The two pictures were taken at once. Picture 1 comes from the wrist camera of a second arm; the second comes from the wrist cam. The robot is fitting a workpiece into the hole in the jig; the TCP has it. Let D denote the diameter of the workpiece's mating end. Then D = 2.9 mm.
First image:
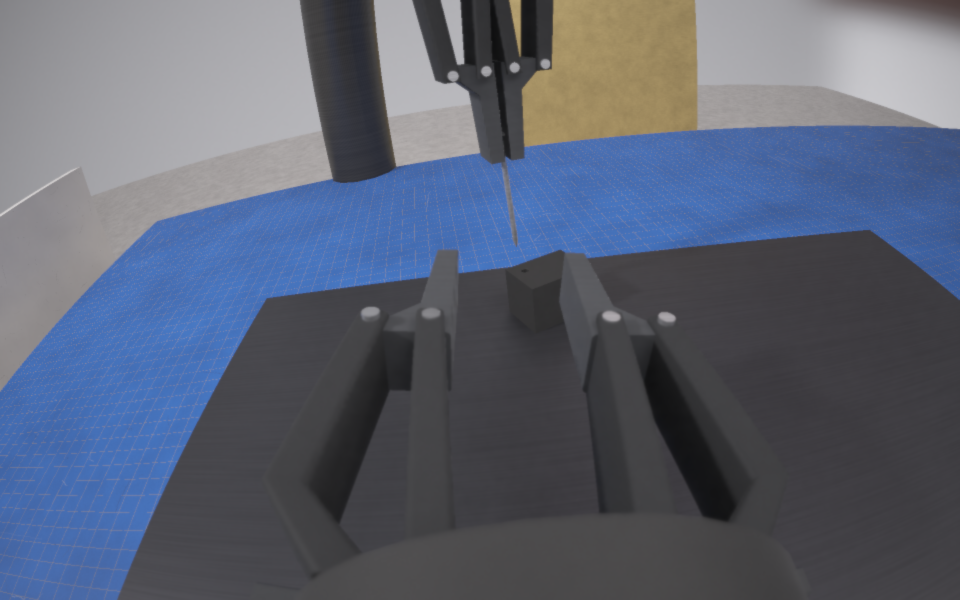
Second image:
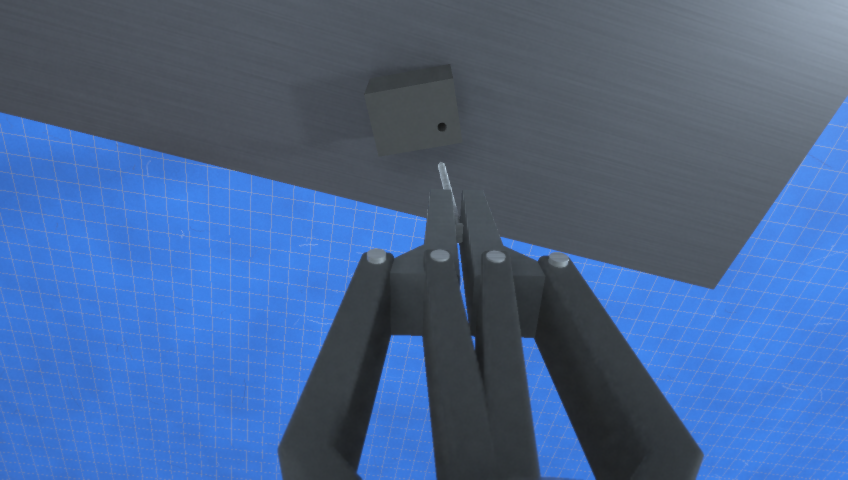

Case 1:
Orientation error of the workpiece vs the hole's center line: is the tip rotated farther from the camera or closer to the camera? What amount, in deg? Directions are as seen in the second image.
Farther, 2°

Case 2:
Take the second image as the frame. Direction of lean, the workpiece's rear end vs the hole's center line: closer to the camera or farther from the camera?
Closer

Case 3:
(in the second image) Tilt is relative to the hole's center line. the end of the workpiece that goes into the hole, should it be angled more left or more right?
right

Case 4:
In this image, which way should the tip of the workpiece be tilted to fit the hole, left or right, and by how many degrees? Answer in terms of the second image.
Right, 4 degrees

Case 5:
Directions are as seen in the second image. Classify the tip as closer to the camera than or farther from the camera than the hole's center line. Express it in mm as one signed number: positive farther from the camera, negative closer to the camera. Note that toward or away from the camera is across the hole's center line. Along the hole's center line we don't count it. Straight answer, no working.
11.8

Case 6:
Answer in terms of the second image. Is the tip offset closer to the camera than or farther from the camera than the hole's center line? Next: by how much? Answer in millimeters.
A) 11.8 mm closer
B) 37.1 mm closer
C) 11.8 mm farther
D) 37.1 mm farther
C
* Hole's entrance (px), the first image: [525, 270]
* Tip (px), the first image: [516, 246]
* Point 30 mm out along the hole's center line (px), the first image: [520, 217]
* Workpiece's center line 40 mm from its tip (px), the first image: [506, 177]
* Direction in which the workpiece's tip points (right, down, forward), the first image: [0.16, 0.81, 0.56]
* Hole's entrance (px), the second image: [441, 127]
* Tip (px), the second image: [440, 162]
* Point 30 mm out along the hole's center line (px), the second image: [444, 153]
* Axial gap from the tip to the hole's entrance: 8.5 mm
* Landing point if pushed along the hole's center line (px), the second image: [440, 154]
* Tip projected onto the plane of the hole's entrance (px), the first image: [517, 260]

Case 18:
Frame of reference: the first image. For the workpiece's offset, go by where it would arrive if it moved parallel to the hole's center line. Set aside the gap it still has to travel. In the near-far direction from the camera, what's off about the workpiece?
It's too far from the camera.

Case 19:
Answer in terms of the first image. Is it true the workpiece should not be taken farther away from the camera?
Yes

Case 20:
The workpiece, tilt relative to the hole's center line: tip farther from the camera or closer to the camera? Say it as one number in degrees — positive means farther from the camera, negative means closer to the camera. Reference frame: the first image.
3

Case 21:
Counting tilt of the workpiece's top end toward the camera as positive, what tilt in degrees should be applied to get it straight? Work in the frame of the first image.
-3°
